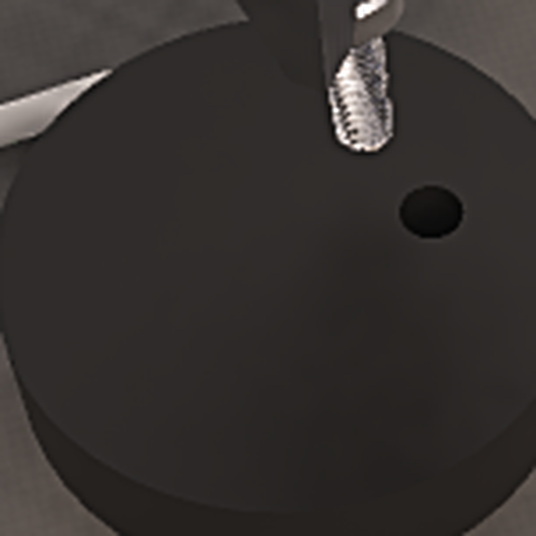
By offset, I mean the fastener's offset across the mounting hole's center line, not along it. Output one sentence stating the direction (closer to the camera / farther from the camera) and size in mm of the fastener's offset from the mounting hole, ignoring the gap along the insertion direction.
The fastener is 4.4 mm farther from the camera.
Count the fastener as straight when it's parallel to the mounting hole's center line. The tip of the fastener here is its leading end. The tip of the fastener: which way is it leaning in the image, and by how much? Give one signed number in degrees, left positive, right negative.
-3°
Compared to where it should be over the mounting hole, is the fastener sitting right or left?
left
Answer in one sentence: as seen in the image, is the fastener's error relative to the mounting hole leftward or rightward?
Its error is leftward.
